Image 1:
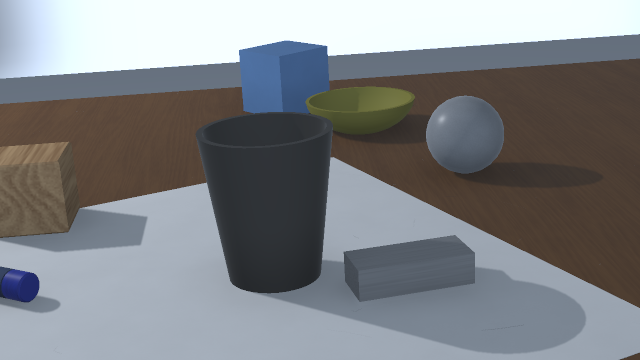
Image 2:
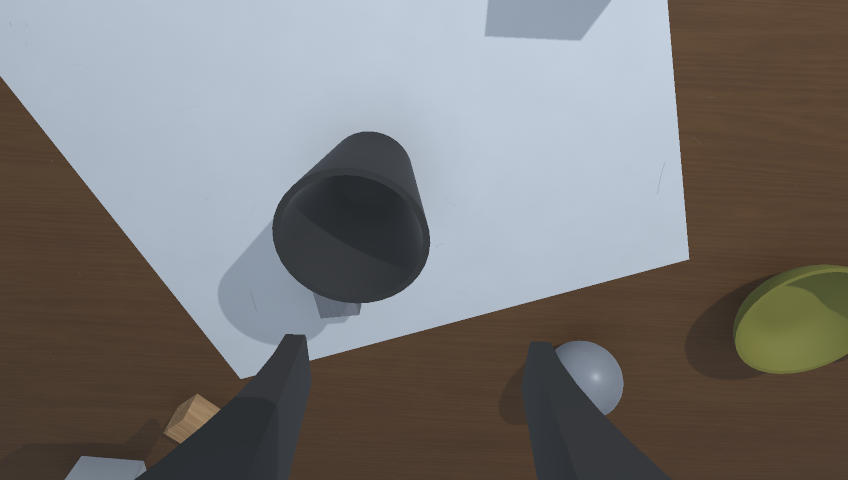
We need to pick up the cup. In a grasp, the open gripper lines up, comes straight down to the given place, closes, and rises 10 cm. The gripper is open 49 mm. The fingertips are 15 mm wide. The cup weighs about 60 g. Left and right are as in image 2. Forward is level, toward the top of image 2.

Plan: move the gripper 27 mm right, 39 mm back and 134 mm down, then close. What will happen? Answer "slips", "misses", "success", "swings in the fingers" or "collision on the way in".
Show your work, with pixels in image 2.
Open fingertips: (429, 223) and (524, 226)
Their height above the table: 66 mm
Way in: a finger hits the cup at (428, 231).
Answer: collision on the way in

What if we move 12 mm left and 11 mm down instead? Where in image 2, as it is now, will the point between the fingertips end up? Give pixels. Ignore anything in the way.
(371, 327)

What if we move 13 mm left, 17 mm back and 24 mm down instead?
(374, 342)

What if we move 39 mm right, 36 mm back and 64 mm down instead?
(523, 306)

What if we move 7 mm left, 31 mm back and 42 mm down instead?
(401, 335)

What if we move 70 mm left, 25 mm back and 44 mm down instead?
(212, 317)

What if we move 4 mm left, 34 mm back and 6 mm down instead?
(405, 435)

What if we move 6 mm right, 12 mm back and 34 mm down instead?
(439, 305)

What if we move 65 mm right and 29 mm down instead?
(653, 285)
